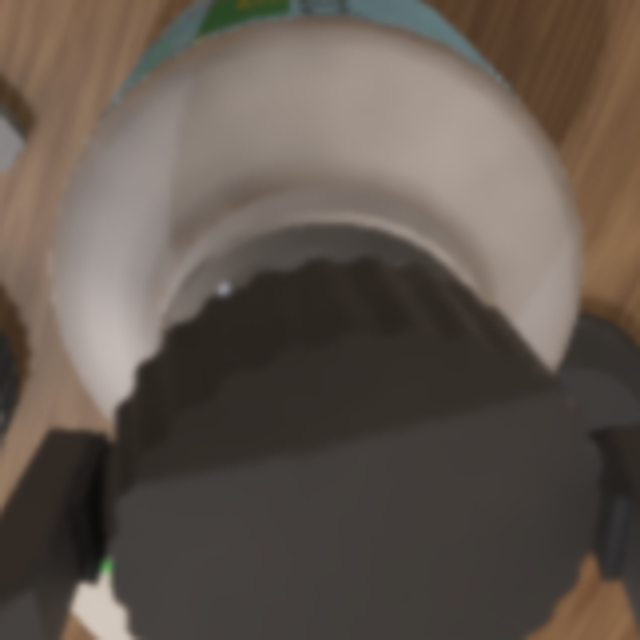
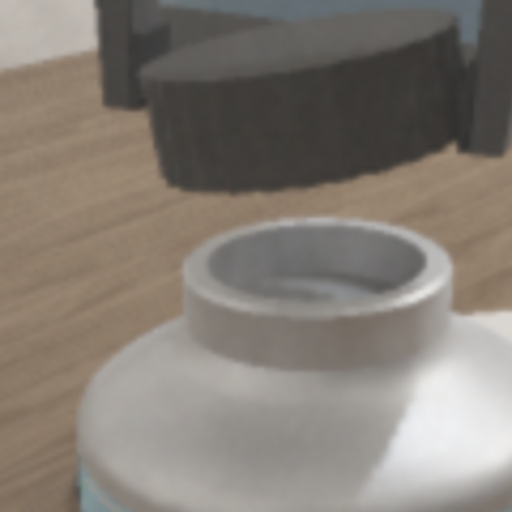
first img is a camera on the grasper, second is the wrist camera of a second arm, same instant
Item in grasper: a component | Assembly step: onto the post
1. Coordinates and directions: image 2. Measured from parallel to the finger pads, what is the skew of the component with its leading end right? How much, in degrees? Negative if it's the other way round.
12

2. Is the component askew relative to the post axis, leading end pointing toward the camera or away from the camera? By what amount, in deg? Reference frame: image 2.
toward, 2°

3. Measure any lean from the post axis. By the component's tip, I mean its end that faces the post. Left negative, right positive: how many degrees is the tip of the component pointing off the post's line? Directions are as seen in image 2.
9°

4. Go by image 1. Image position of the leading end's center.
(333, 462)

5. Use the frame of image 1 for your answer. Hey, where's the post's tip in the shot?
(326, 375)

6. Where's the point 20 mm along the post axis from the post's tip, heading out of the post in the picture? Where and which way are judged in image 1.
(333, 454)

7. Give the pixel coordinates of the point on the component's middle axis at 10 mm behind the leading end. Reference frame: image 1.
(350, 509)

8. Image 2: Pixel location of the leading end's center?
(315, 146)

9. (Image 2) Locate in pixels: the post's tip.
(316, 259)

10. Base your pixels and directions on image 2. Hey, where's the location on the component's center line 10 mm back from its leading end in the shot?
(306, 91)

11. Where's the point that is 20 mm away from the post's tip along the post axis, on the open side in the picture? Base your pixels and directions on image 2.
(314, 155)

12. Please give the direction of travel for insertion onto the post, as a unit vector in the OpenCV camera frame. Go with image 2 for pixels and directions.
[0.02, 0.94, 0.35]

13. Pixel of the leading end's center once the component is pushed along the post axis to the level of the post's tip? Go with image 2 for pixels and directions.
(317, 259)

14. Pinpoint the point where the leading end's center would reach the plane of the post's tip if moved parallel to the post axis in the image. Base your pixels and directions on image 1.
(326, 376)
